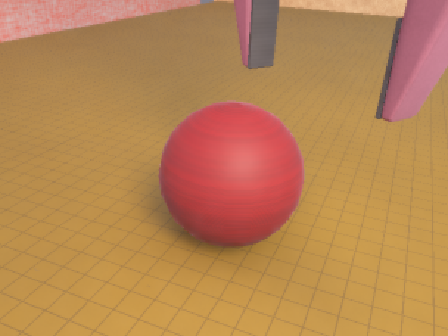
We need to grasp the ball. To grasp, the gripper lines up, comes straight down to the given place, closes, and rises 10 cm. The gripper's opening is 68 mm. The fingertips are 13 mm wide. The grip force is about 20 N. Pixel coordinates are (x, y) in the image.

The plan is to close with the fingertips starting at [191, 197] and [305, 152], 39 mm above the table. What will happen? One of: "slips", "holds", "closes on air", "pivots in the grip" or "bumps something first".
holds
